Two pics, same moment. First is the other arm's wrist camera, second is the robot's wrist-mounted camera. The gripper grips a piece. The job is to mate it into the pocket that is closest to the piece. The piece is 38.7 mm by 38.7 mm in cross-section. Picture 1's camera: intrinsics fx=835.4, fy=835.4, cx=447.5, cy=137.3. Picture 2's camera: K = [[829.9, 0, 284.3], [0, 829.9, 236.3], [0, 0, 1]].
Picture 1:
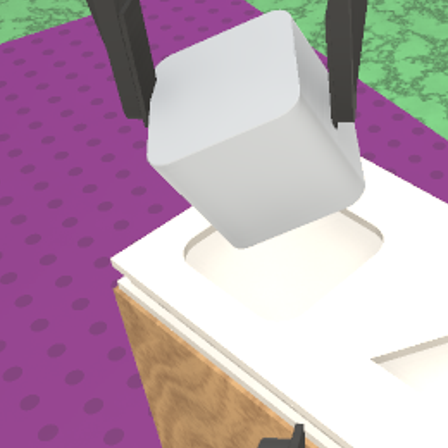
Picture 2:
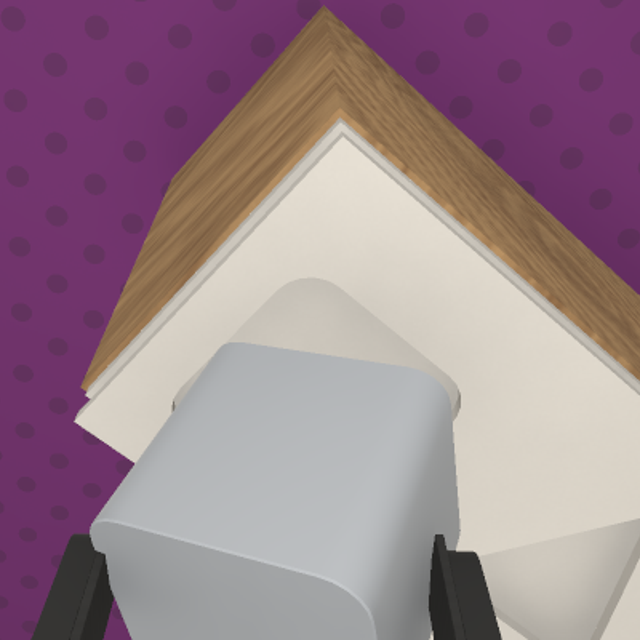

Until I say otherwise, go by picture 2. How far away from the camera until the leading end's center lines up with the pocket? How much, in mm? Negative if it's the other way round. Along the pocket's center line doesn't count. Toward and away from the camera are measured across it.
6.6

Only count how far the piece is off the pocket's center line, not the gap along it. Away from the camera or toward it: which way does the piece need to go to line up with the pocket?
away

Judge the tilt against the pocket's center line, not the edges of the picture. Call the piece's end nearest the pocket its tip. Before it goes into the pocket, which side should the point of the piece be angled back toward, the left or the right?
It should be angled back toward the left.

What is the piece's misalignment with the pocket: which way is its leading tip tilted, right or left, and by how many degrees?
Right, 22.4 degrees

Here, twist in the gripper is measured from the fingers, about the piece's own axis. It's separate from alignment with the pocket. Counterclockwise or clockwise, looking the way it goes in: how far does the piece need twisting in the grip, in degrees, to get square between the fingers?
clockwise, 11.9 degrees

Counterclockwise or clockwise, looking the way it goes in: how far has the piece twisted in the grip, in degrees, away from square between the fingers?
counterclockwise, 11.9 degrees

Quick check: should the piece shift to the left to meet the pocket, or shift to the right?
It should shift to the left.

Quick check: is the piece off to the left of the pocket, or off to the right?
It's off to the right.

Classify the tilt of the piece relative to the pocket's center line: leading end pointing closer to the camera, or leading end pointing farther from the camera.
closer

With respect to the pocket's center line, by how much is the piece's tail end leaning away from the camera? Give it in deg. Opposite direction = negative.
10.0

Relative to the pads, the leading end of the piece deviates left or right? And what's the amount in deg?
right, 21.4°

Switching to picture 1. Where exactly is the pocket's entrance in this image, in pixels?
[284, 245]

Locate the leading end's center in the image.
[292, 172]

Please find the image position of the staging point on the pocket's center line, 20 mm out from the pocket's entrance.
[278, 189]

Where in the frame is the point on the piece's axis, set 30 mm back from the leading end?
[234, 99]

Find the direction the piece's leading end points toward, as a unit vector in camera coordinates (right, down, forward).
[0.33, 0.61, 0.72]

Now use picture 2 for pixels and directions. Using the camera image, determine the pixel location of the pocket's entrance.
[315, 407]

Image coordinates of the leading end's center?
[337, 446]

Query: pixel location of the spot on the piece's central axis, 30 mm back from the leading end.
[260, 605]

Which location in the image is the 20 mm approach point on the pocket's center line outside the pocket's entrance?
[317, 478]

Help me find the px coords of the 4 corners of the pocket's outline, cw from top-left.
[306, 260], [479, 400], [323, 533], [154, 414]

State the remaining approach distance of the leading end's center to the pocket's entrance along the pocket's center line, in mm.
20.3 mm

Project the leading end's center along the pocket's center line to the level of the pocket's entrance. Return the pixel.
[333, 376]

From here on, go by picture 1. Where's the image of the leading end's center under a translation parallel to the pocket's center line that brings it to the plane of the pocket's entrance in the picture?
[298, 227]
